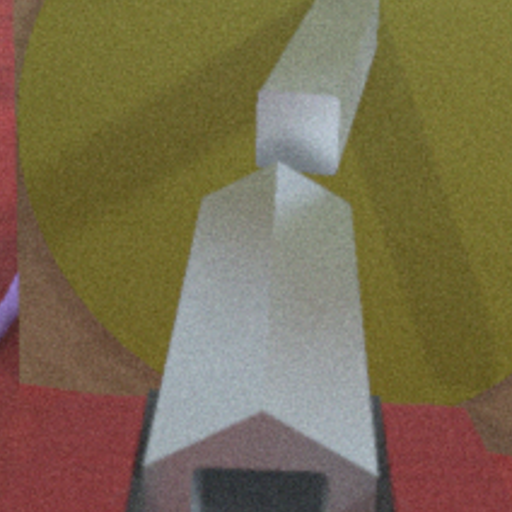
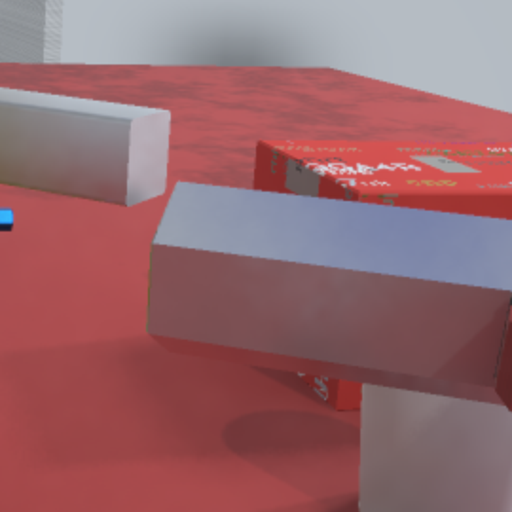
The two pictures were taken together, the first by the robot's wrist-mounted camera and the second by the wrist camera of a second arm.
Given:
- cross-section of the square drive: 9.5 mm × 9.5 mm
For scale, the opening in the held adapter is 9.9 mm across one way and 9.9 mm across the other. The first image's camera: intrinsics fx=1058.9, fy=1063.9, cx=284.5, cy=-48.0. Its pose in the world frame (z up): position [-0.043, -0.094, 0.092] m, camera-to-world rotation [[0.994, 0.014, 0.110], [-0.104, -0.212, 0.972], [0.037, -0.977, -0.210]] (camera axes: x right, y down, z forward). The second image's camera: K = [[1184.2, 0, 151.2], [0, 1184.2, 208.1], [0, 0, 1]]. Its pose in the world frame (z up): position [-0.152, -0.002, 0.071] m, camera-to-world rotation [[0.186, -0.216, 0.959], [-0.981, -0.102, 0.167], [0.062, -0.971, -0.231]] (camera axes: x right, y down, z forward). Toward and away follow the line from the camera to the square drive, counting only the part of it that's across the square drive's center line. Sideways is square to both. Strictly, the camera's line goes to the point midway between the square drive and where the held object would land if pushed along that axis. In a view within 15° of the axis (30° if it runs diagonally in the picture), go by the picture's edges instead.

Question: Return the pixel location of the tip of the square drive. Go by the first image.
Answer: (297, 132)
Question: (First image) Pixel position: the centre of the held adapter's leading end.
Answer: (275, 239)
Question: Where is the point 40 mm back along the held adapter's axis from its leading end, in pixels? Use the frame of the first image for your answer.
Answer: (261, 482)
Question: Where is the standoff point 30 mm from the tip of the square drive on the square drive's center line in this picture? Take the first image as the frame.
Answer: (240, 257)
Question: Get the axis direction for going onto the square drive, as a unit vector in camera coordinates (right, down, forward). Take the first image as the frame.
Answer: [0.18, -0.20, 0.96]
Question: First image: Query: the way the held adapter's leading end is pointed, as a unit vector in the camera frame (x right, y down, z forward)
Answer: [0.02, -0.20, 0.98]
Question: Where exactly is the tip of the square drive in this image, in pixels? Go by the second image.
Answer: (148, 157)
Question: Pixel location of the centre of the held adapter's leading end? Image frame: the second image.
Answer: (171, 267)
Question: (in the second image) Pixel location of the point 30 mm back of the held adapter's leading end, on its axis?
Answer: (454, 307)
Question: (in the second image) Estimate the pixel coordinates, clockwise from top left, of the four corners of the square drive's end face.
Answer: (131, 119), (170, 109), (165, 192), (125, 207)
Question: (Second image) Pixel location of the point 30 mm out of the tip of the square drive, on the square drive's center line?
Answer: (421, 200)
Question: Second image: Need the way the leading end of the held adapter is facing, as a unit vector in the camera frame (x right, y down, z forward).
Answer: [-0.95, -0.12, 0.29]
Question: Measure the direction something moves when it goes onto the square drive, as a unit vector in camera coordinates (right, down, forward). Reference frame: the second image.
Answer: [-0.89, -0.16, 0.43]
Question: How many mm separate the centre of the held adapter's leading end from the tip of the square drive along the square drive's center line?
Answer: 4.2 mm
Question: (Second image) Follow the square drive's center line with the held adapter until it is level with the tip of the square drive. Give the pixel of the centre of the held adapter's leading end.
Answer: (136, 261)
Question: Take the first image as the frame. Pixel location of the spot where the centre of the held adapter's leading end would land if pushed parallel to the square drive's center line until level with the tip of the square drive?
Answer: (281, 223)
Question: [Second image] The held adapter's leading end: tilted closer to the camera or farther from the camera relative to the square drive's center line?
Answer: closer
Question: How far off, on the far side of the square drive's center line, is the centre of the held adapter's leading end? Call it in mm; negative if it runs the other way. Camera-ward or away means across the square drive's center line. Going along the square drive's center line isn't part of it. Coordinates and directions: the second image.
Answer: 1.6
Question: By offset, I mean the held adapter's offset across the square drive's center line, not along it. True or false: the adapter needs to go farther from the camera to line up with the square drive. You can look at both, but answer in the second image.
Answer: False
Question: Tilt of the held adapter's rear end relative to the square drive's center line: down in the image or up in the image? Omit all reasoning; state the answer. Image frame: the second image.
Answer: up
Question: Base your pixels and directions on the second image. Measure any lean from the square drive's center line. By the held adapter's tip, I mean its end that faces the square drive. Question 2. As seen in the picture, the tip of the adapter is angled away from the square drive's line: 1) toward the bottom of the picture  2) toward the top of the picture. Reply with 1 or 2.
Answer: 1
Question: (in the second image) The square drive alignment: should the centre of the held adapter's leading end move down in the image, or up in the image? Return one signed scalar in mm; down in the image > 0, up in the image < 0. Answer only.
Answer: -11.4
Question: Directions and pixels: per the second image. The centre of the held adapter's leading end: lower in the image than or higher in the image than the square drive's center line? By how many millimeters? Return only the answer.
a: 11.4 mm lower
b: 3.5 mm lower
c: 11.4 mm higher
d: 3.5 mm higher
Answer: a
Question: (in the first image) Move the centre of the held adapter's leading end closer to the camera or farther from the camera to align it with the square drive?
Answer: closer
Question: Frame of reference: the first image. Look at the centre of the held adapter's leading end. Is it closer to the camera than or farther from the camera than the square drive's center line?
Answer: farther
